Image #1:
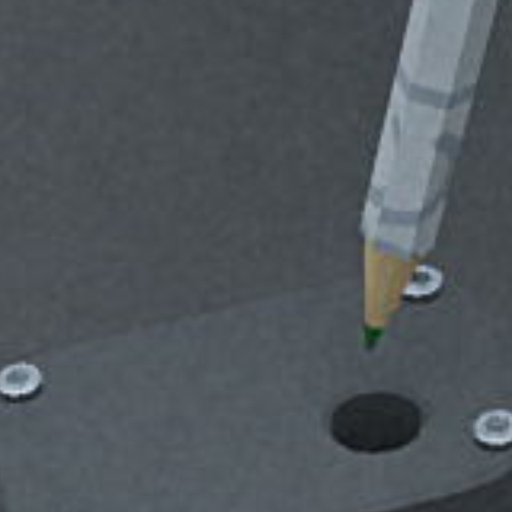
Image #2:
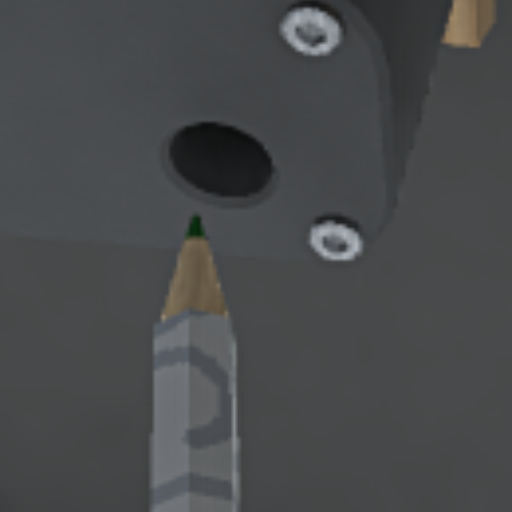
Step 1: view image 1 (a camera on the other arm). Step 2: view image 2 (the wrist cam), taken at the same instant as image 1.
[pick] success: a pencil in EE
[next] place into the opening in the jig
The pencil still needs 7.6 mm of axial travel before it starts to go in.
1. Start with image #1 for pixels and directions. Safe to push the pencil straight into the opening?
No. Tilt the pencil's rear end 15° to the left, pivoting on its leading end. Shift the pencil 1 mm toward the viewer. Then push it straight in.
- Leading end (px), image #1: (369, 348)
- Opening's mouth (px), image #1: (376, 417)
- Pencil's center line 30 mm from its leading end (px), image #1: (436, 76)
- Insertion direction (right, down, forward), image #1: [0.09, 0.65, 0.75]
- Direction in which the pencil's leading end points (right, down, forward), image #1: [-0.16, 0.67, 0.73]
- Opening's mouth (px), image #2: (218, 166)
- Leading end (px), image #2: (195, 217)
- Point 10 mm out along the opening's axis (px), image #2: (189, 246)
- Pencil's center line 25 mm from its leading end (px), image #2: (195, 457)
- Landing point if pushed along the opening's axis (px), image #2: (218, 156)
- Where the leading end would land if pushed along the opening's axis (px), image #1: (373, 409)
